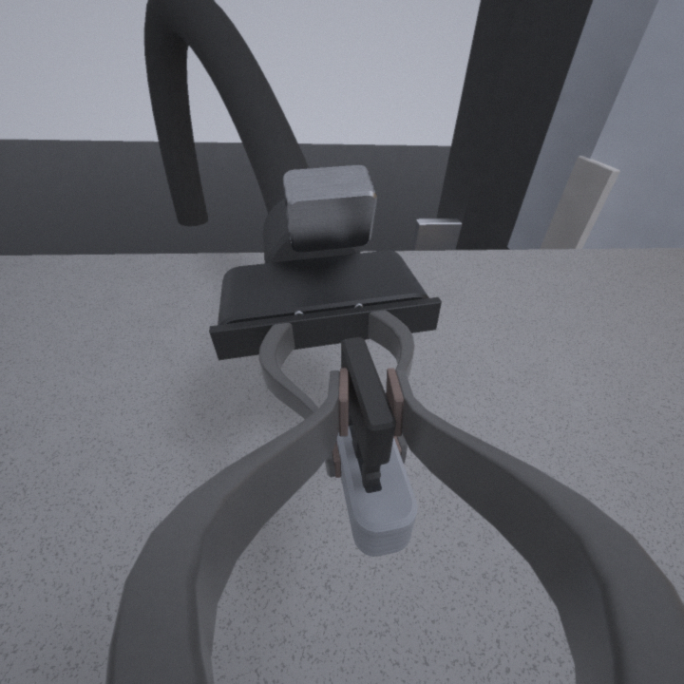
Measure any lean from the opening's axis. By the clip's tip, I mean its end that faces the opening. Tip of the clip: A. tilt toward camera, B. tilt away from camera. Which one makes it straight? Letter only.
A
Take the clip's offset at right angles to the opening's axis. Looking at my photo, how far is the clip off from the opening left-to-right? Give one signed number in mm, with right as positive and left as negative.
-0.8 mm
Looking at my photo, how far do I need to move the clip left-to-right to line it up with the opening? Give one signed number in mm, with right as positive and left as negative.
+0.8 mm
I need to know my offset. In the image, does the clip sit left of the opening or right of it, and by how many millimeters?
Left of it, 0.8 mm
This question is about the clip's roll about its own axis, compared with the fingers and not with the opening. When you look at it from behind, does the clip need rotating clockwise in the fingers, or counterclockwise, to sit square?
clockwise
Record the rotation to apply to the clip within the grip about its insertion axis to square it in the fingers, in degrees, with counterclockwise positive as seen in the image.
-12.6°
